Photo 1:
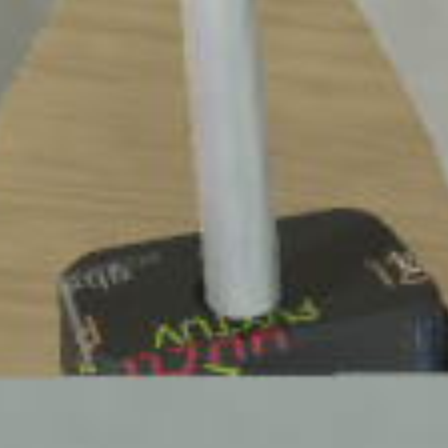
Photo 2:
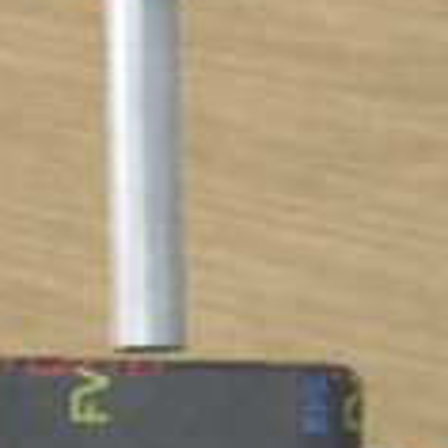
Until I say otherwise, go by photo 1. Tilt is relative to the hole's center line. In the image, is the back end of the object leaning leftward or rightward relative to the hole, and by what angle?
Leftward, 4°

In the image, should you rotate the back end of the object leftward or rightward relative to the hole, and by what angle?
Rightward, 4°

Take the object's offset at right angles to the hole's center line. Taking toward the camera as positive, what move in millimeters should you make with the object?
-3.8 mm
